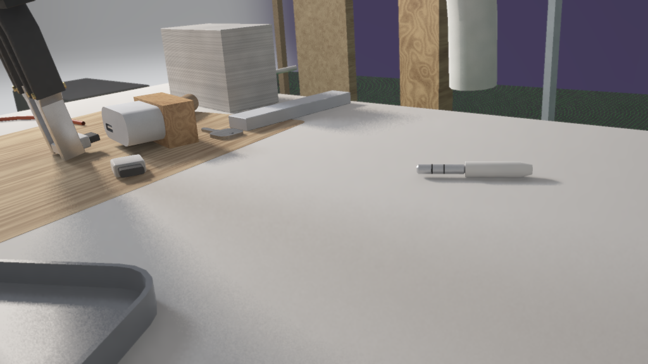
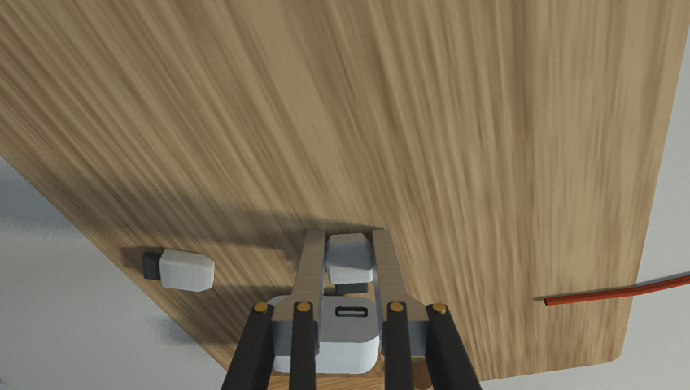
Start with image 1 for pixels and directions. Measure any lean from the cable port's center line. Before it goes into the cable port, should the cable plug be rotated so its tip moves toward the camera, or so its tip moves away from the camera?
It should be rotated so its tip moves toward the camera.

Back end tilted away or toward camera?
toward

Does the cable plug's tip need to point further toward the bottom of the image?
Yes

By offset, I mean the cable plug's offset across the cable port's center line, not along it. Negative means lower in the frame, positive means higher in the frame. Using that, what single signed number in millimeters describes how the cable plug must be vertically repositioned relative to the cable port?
+4.6 mm

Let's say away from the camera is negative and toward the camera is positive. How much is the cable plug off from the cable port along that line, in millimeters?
-0.8 mm
